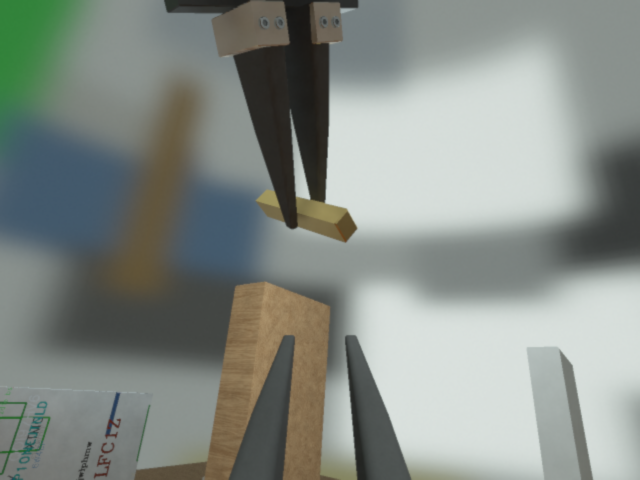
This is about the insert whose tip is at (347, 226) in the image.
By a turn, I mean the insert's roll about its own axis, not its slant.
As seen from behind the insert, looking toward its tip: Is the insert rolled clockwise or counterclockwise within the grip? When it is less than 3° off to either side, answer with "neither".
Clockwise

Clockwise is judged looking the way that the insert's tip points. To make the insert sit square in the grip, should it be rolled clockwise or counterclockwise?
Counterclockwise

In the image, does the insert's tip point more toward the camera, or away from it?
Toward
